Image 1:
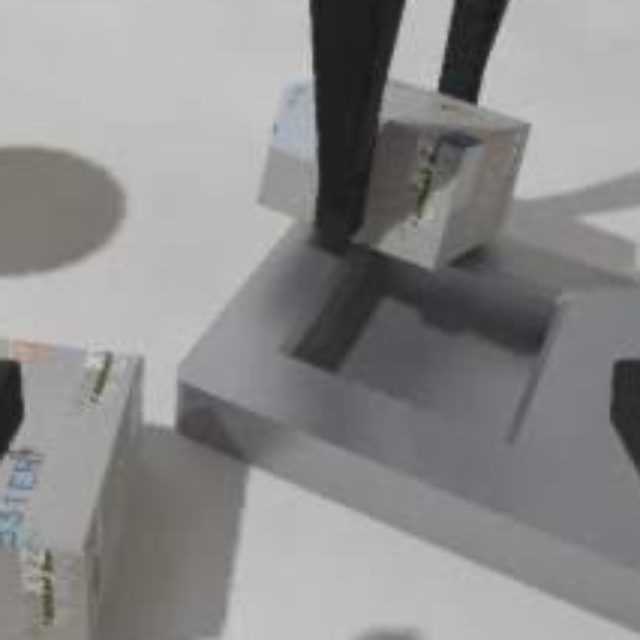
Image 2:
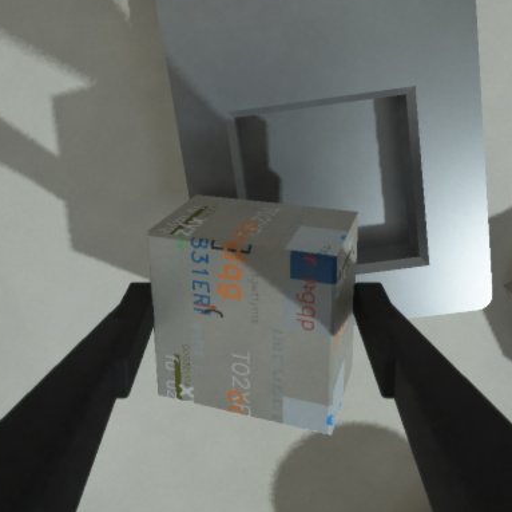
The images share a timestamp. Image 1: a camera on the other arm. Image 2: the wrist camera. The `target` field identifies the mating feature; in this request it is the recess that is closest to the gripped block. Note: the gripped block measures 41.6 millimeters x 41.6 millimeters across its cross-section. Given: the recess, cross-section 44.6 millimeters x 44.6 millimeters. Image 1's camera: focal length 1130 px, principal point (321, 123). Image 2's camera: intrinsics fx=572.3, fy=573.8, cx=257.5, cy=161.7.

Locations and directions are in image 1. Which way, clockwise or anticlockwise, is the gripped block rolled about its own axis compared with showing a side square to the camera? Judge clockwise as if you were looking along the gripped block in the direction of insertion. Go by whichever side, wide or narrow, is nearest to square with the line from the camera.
clockwise
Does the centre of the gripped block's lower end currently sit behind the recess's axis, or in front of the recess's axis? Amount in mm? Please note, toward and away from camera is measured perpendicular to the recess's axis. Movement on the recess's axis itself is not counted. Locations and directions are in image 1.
behind, 21 mm
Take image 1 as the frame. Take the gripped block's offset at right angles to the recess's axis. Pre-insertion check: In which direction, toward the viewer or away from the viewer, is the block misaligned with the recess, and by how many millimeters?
Away from the viewer, 21 mm
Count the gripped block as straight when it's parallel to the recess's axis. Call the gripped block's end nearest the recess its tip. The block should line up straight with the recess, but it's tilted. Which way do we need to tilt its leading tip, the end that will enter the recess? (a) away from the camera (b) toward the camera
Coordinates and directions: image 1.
a
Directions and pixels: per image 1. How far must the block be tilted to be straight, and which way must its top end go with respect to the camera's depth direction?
19 degrees, top end toward the camera
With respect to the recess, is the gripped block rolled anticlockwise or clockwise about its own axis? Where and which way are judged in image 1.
clockwise
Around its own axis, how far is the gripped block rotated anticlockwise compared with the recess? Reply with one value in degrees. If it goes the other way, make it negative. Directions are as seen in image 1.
-8
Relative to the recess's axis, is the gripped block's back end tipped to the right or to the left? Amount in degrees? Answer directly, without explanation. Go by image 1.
right, 4°
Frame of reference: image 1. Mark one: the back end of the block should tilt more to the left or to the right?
left
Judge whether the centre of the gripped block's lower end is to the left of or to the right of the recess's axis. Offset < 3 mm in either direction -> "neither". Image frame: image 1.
left
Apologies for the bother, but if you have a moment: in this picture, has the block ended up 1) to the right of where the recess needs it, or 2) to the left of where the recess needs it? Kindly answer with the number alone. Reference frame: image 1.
2
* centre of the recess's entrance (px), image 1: (432, 321)
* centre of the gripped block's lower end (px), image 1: (383, 219)
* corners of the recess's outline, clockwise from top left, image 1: (372, 230), (561, 297), (506, 434), (290, 348)
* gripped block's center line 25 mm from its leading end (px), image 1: (410, 111)
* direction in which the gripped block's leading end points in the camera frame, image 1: [-0.22, 0.95, 0.23]
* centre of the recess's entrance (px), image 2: (330, 191)
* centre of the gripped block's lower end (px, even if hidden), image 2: (274, 278)
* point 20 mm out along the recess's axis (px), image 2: (341, 214)
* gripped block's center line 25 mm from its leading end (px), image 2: (240, 329)
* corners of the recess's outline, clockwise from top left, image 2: (233, 119), (408, 94), (421, 259), (257, 280)
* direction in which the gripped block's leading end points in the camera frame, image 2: [0.32, -0.26, 0.91]
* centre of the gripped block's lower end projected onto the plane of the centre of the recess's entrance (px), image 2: (273, 266)
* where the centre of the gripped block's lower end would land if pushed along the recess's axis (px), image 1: (378, 246)
